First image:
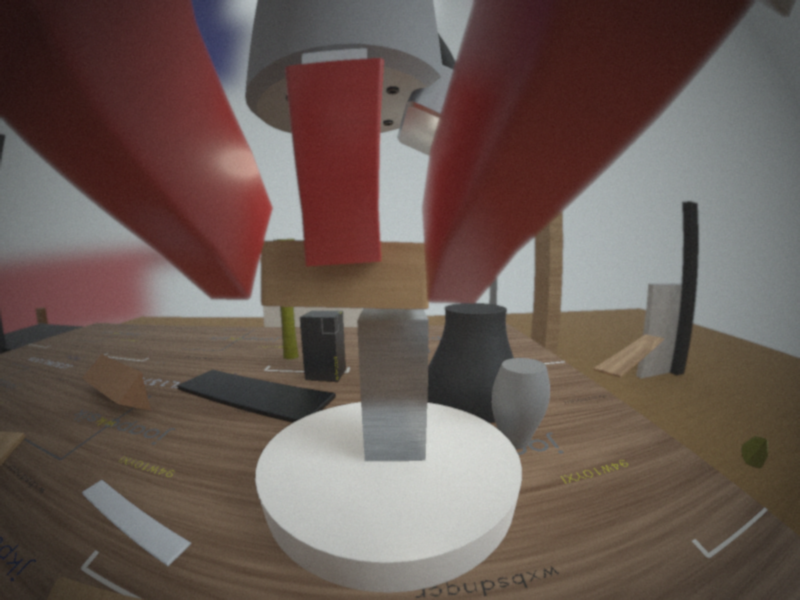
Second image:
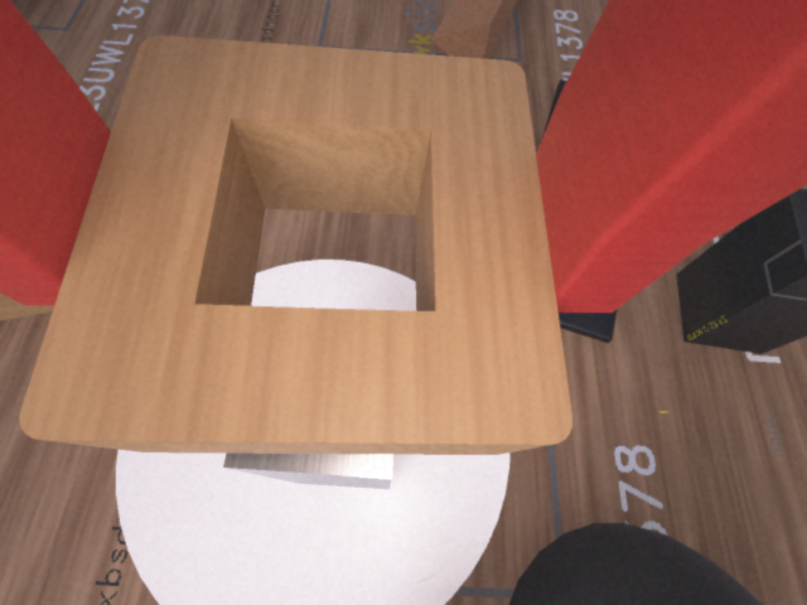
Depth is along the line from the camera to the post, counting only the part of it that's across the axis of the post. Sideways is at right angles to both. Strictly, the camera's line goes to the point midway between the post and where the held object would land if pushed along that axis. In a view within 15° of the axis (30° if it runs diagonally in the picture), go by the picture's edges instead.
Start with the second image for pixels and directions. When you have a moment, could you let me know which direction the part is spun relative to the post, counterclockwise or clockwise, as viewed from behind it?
Counterclockwise
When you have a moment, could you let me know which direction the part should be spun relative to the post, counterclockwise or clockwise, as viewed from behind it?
Clockwise
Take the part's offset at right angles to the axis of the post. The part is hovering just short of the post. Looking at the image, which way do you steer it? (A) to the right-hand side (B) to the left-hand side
B
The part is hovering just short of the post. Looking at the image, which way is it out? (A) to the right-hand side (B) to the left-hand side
A
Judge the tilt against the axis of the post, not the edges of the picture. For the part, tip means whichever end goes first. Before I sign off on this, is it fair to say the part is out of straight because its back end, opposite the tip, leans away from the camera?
No
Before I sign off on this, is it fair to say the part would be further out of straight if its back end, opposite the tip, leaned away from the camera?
No
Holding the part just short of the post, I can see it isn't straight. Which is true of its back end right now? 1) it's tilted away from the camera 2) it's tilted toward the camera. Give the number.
2
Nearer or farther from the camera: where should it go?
nearer
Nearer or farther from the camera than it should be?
farther
